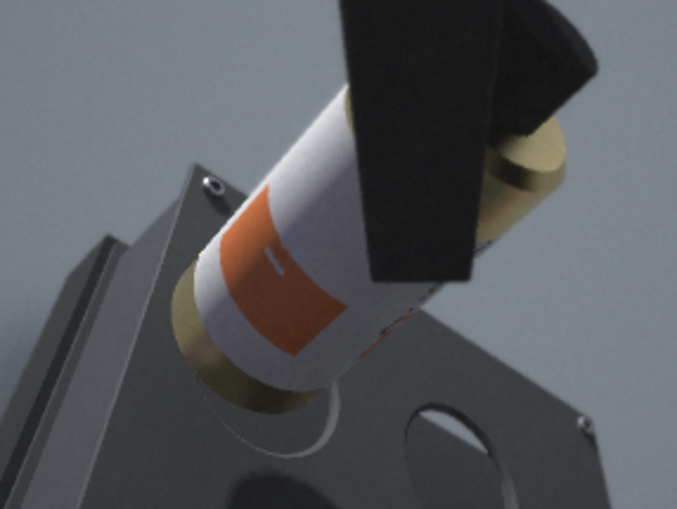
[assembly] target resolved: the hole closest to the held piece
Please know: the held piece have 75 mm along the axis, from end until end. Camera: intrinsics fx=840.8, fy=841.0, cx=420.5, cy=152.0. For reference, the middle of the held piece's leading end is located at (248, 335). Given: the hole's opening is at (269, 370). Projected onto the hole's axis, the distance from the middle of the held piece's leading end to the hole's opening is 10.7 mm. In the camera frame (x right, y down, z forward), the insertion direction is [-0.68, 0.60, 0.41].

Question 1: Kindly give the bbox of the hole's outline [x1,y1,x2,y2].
[196, 296, 335, 451]
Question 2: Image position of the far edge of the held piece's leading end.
(291, 302)
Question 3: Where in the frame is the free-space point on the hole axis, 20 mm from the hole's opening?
(338, 313)
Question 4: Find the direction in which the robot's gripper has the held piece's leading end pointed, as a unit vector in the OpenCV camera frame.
[-0.62, 0.62, 0.49]
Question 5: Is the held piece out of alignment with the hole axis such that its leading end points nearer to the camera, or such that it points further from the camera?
further
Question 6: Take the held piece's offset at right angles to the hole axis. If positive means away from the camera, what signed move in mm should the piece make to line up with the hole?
+10.8 mm
